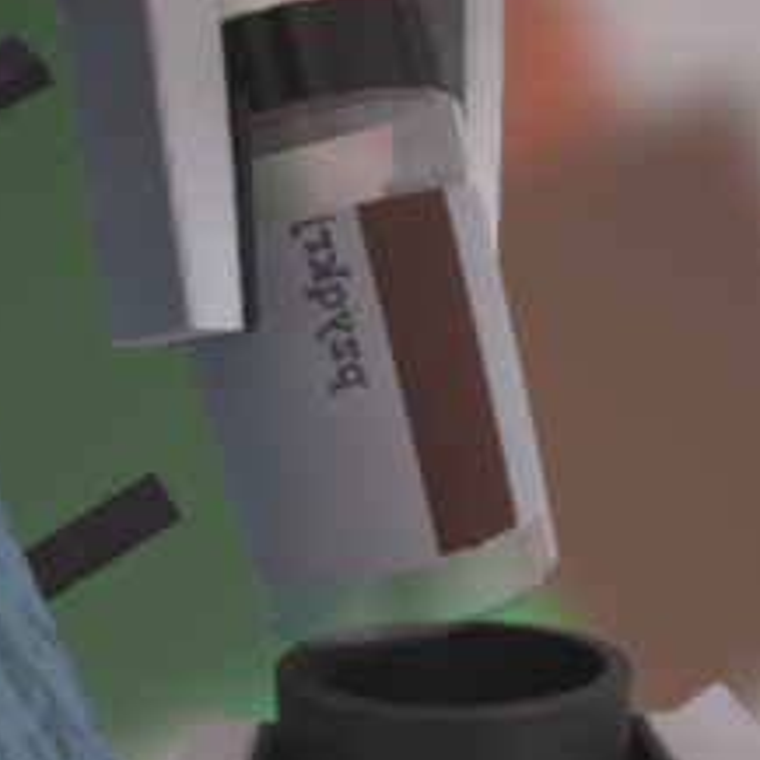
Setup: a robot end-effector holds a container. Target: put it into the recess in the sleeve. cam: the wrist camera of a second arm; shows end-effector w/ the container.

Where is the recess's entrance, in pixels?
(453, 658)
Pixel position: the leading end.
(412, 592)
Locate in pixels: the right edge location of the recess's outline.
(605, 657)
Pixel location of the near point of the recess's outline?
(457, 705)
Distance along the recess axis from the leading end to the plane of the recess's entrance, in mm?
8.9 mm
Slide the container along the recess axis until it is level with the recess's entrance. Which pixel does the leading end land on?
(413, 653)
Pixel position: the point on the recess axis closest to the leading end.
(453, 596)
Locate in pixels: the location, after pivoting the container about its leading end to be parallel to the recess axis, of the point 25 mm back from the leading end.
(409, 414)
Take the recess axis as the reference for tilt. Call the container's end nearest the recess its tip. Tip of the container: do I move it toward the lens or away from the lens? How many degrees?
Toward the lens, 8°
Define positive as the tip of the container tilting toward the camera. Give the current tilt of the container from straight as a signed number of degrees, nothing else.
-8
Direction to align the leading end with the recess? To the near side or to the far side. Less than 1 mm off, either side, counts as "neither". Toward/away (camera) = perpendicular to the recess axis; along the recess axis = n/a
near side
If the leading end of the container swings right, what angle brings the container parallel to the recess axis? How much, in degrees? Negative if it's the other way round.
-12
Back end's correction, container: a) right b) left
a
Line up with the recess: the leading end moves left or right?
right
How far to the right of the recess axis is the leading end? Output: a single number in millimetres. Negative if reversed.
-5.6
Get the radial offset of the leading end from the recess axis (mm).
6.4
